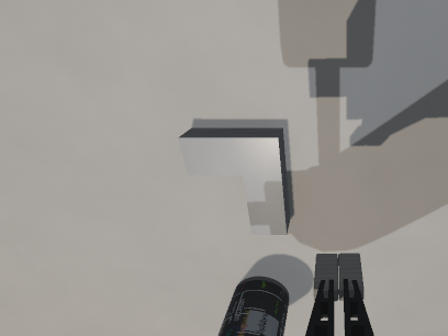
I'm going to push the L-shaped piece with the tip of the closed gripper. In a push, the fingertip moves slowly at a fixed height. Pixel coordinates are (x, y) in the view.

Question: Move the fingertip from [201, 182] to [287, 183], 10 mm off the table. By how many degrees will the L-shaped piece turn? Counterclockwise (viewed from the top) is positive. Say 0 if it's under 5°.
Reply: 28
